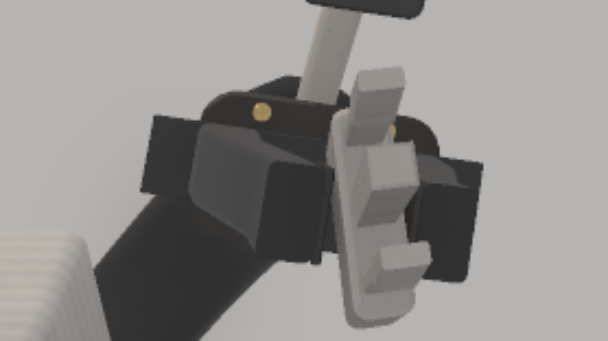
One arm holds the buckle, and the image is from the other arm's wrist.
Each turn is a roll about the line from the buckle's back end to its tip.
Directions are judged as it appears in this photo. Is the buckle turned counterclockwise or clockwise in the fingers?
Counterclockwise
